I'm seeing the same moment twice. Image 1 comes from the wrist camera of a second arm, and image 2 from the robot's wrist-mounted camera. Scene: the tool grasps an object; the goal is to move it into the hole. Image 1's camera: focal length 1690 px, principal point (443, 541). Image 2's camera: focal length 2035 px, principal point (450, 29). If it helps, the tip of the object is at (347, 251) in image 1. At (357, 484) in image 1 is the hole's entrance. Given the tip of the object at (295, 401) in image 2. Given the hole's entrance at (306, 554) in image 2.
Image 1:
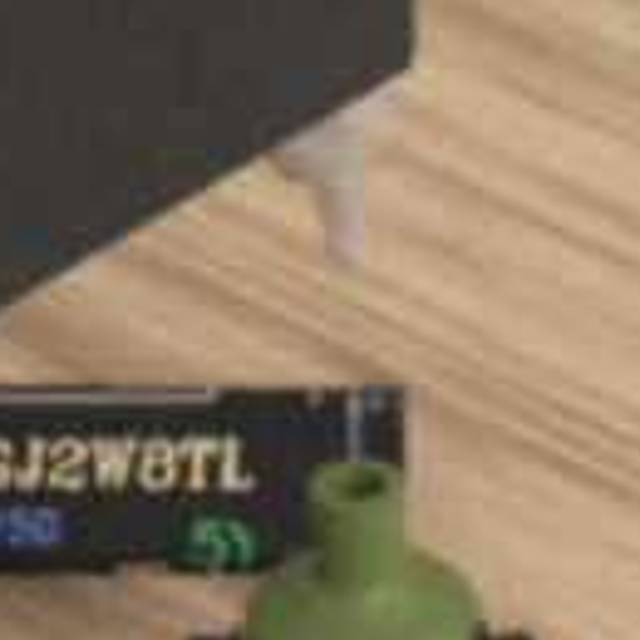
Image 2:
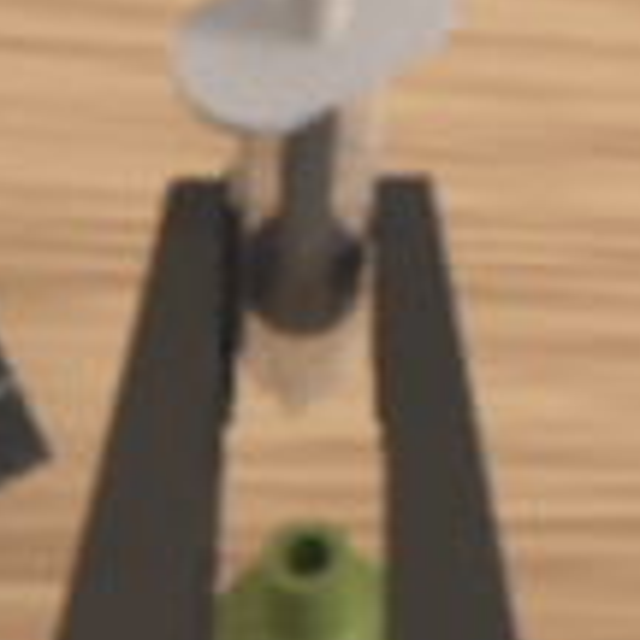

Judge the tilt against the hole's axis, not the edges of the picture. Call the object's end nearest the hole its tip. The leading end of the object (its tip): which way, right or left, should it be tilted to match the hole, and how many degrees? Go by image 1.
Left, 6°
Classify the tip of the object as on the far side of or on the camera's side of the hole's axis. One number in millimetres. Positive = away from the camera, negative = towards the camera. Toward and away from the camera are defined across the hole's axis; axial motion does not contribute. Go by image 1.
0
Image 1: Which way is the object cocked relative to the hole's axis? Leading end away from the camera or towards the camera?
Away
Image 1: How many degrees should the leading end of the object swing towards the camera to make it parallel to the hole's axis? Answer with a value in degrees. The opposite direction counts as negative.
14
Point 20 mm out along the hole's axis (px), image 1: (350, 298)
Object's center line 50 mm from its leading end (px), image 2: (309, 121)
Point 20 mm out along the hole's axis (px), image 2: (300, 432)
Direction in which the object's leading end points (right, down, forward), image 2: [-0.08, 0.59, 0.80]
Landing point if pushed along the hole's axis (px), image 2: (303, 553)
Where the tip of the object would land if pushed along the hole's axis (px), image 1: (355, 482)
